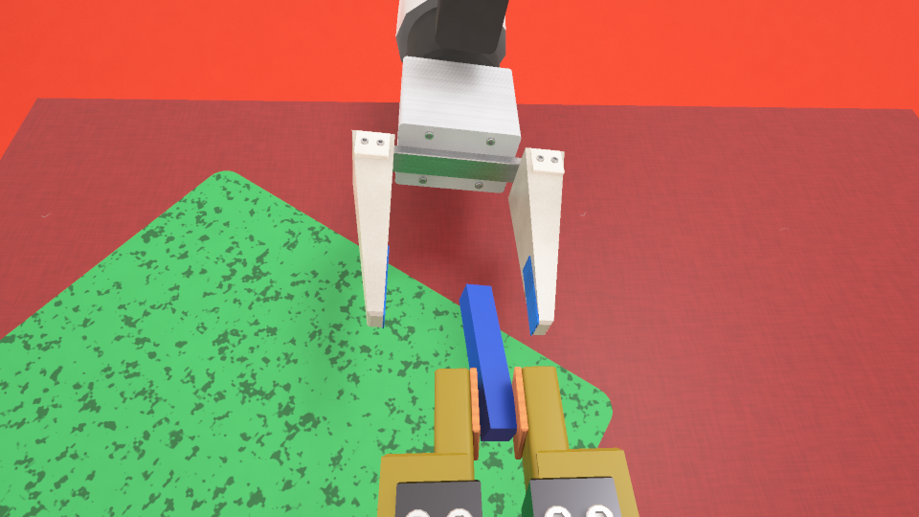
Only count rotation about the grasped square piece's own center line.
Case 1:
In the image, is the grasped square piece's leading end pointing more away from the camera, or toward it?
away
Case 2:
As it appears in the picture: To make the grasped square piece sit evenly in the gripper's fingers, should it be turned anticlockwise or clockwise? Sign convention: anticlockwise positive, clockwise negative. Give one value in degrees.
17
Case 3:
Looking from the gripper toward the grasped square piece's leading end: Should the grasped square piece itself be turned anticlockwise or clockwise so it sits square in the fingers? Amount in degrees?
anticlockwise, 17 degrees
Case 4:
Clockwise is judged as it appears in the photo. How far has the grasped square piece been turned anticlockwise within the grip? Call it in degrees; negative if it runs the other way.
-17
